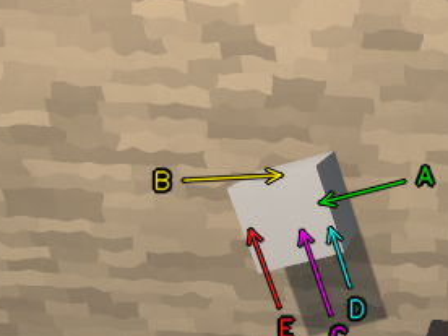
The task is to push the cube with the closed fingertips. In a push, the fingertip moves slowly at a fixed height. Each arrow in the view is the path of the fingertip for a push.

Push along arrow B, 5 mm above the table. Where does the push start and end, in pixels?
From [183, 180] to [280, 175]

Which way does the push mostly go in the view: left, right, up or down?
right

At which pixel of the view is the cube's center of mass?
[298, 209]

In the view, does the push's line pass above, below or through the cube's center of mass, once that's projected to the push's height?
Above it

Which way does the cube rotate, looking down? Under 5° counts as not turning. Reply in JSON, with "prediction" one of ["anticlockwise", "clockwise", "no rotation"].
{"prediction": "clockwise"}
